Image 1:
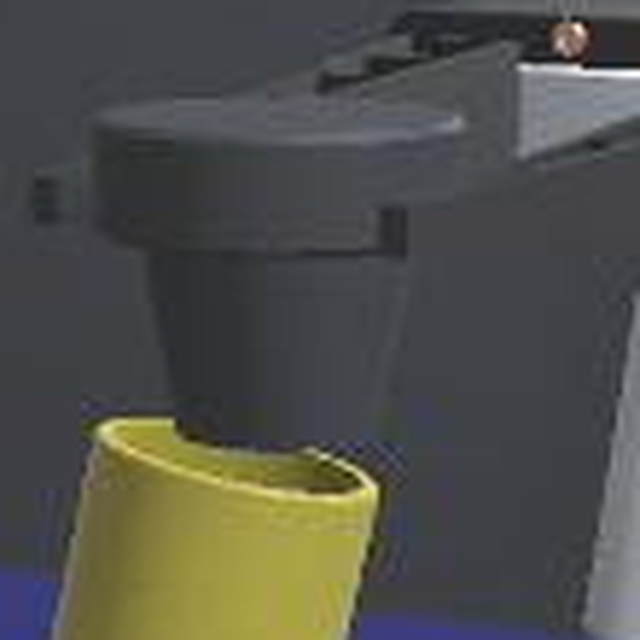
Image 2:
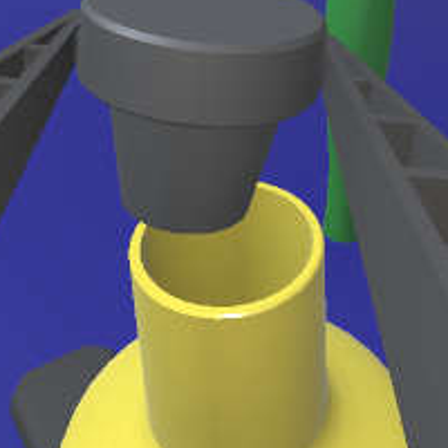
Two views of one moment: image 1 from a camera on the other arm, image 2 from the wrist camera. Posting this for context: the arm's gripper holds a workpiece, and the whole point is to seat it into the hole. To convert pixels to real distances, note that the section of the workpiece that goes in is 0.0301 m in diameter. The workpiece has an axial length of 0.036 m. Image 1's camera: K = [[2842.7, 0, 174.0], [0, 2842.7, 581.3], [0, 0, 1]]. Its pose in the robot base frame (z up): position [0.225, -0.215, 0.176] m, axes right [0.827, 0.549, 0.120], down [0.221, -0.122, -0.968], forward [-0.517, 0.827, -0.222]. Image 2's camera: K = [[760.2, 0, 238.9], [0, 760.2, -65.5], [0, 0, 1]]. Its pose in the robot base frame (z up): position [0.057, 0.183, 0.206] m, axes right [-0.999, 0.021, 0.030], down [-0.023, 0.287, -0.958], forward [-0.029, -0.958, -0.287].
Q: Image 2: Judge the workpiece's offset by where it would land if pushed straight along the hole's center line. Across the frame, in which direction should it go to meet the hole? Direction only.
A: right
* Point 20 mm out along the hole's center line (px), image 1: [274, 292]
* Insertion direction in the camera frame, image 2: [0.05, 0.95, 0.32]
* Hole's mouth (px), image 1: [238, 456]
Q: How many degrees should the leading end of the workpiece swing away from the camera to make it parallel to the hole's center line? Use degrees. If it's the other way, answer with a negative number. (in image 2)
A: 7
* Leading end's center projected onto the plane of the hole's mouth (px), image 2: [187, 222]
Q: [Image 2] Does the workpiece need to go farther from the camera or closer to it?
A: Closer to the camera, by 5 mm.
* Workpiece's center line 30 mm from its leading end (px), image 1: [277, 170]
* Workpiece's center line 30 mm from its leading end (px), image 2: [202, 39]
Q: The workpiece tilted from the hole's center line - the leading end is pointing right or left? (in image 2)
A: Left
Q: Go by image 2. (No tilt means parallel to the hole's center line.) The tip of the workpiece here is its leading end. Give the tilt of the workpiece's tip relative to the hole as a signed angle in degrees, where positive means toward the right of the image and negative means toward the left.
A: -10°
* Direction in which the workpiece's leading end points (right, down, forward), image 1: [0.00, 0.97, 0.26]
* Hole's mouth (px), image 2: [226, 239]
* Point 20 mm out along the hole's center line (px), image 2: [219, 141]
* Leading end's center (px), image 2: [185, 197]
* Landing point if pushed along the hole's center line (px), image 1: [265, 475]
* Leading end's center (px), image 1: [275, 430]
